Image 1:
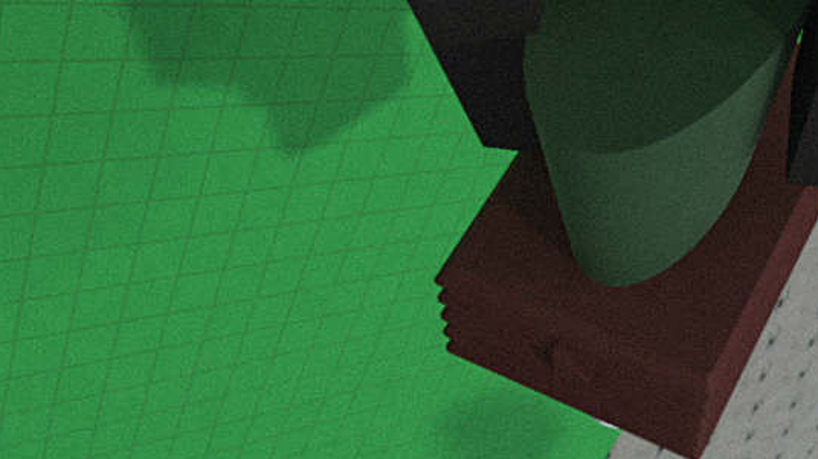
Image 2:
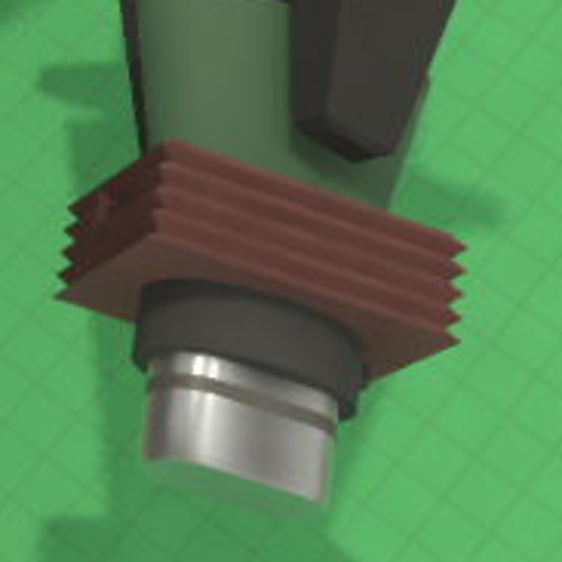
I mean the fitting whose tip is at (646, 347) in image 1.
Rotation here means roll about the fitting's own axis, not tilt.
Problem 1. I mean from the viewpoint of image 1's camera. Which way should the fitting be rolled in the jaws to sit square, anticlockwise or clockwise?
anticlockwise
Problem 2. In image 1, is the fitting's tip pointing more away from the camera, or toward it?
away
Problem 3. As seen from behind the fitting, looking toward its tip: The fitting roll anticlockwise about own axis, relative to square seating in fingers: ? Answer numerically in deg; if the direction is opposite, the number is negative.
-19
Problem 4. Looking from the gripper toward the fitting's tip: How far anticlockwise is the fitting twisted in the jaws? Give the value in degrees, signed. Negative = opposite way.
-19
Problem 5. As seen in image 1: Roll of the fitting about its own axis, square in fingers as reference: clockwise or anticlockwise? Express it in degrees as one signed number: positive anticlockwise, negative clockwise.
-19
